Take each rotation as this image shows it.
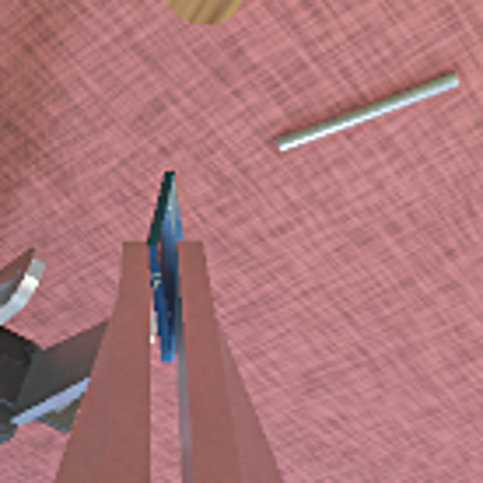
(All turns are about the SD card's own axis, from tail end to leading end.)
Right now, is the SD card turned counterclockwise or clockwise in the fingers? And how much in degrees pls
Counterclockwise, 7 degrees
